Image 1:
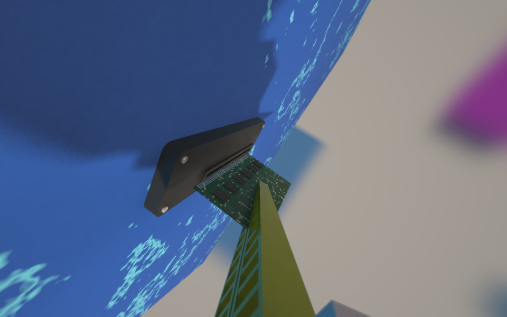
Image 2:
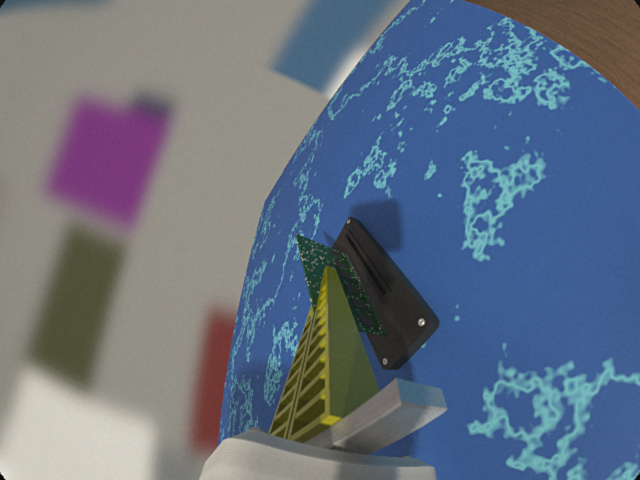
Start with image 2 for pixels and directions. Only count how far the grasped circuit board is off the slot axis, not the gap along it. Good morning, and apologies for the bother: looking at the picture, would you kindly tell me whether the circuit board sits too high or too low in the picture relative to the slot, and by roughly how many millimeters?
Too low, by 20.7 mm
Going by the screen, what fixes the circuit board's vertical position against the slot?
Bring it higher
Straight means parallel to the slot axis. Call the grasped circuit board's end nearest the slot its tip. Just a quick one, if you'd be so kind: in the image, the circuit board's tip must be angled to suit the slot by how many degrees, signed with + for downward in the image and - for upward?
-3°
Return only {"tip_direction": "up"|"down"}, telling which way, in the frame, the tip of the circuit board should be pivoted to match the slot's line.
{"tip_direction": "up"}
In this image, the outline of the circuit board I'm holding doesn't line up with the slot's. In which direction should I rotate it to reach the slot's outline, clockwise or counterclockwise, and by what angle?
Counterclockwise, 2°.
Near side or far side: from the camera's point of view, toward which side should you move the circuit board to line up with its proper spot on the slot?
Far side
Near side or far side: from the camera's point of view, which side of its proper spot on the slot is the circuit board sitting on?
Near side
